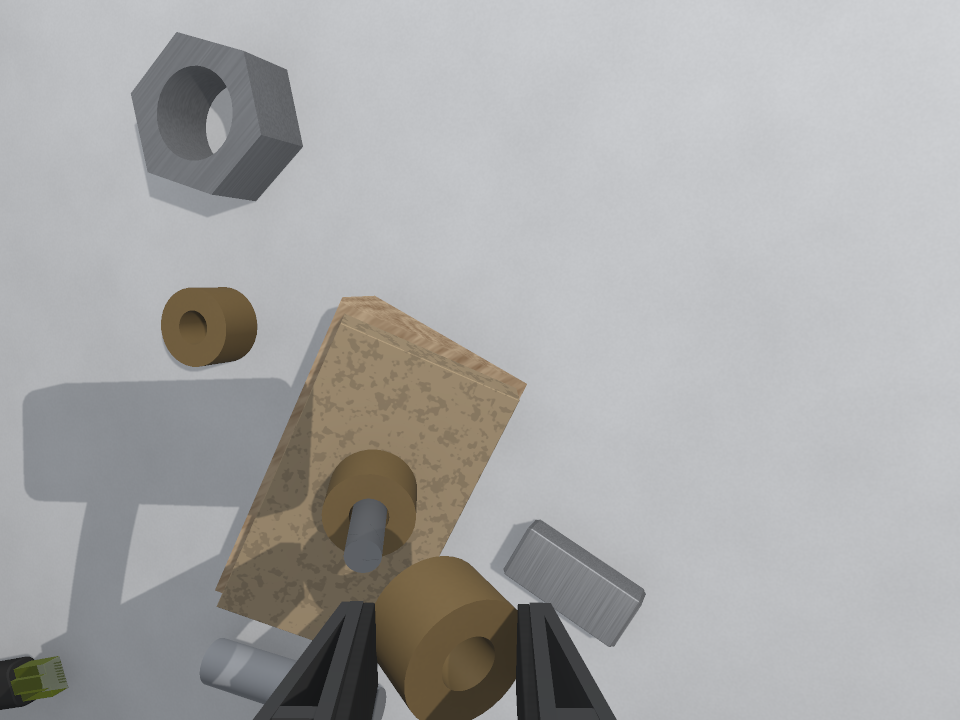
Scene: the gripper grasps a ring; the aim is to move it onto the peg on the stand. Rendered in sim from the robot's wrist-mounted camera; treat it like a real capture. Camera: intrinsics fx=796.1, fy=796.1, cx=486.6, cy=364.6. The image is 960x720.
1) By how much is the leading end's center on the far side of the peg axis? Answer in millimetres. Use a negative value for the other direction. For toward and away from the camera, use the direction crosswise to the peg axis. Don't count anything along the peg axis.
-11.6
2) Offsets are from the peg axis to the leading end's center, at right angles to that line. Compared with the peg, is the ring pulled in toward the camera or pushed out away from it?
Pulled in
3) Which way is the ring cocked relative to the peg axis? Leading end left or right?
Left
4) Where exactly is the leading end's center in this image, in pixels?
(427, 614)
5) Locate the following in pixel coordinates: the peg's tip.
(362, 556)
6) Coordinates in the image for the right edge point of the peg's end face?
(381, 557)
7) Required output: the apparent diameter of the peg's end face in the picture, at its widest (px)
38
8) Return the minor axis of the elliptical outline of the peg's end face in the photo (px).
33
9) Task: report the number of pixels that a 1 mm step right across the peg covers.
4.5
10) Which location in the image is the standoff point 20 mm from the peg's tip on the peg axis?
(354, 609)
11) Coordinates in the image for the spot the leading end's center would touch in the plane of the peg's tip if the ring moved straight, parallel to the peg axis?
(428, 514)
